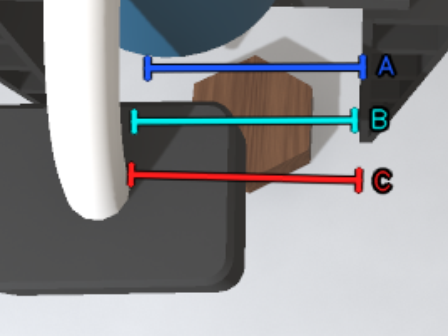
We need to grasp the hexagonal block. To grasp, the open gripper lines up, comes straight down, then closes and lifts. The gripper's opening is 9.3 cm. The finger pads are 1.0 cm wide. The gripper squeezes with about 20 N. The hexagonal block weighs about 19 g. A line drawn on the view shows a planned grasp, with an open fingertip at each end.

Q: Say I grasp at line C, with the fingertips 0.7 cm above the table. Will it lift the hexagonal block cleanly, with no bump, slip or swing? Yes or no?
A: No
